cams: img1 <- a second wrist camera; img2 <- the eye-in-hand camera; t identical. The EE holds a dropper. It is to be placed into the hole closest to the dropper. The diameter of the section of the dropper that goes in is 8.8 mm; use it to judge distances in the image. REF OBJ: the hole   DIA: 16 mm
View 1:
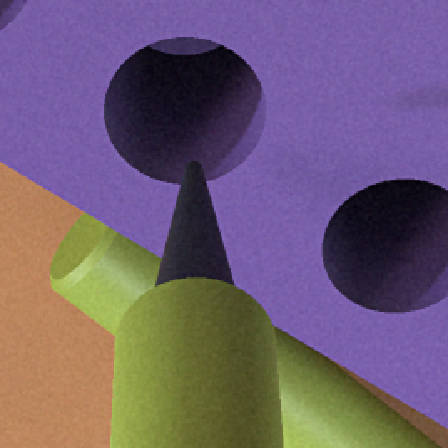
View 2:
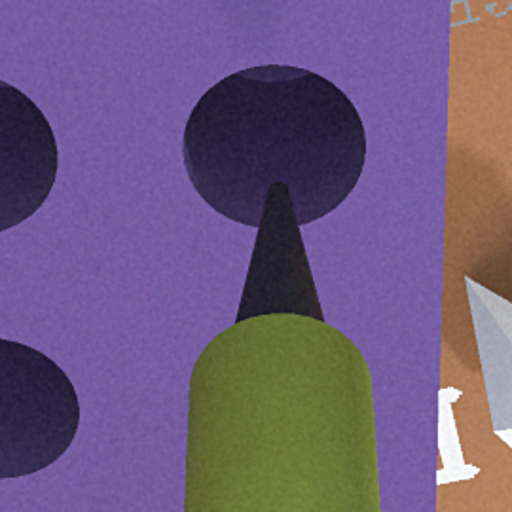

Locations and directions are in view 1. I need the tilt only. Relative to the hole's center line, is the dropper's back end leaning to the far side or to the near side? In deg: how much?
0 degrees

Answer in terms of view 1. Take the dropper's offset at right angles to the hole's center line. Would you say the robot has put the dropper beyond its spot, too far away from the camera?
Yes

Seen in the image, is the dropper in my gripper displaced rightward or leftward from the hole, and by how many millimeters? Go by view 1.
Rightward, 0.8 mm

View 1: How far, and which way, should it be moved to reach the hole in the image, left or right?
0.8 mm left

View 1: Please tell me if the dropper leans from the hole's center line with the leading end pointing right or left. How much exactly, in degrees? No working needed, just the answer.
0 degrees
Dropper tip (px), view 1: (193, 169)
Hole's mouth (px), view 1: (185, 112)
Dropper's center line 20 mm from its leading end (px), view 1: (194, 282)
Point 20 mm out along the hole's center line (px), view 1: (185, 216)
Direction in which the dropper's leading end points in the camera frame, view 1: [0.00, -0.61, 0.79]
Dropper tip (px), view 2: (278, 191)
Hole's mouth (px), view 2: (274, 148)
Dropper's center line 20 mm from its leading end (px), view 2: (279, 319)
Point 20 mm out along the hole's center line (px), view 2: (275, 267)
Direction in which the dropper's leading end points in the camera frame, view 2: [0.00, -0.61, 0.79]
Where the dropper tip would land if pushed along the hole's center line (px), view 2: (277, 136)
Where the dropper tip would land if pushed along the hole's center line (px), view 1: (192, 120)

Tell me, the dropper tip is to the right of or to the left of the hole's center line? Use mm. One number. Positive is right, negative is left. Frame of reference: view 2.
0.3

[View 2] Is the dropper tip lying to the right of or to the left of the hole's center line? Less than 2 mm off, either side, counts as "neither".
neither

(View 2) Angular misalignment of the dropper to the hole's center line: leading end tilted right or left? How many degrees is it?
0 degrees
